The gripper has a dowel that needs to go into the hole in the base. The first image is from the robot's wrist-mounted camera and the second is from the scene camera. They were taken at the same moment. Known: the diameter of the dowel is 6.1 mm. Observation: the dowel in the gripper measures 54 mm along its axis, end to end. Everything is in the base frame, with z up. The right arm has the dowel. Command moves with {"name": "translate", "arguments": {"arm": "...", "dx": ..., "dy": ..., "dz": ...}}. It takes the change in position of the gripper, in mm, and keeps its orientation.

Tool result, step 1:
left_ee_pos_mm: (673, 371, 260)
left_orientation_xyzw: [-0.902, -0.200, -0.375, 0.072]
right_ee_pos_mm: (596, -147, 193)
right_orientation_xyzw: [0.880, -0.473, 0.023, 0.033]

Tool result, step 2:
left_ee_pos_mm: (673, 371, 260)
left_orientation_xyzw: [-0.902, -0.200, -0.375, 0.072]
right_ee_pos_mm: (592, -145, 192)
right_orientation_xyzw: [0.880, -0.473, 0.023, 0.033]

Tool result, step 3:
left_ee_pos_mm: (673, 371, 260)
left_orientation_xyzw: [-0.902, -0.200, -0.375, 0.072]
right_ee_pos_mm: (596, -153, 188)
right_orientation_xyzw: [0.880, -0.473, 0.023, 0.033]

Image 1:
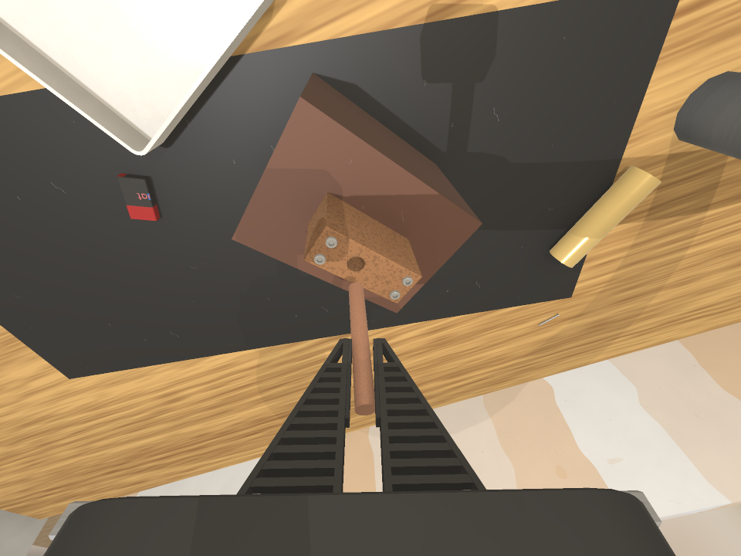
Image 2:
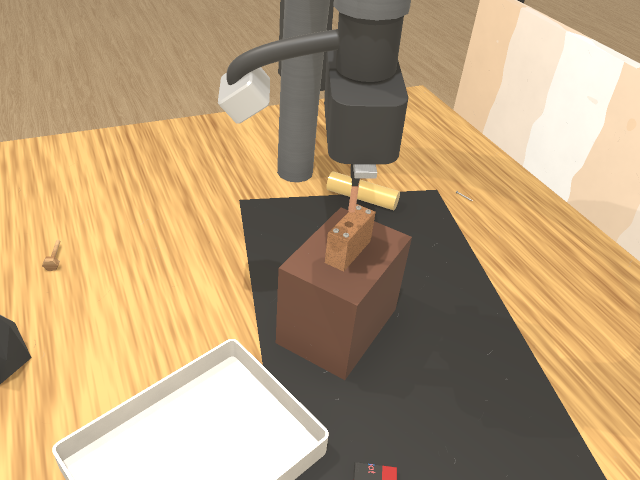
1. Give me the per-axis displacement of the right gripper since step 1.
(0, -6, -5)
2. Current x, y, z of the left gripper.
(673, 371, 260)
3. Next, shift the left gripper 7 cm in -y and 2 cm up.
{"name": "translate", "arguments": {"arm": "left", "dx": 0, "dy": -70, "dz": 20}}
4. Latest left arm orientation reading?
[-0.902, -0.200, -0.375, 0.072]
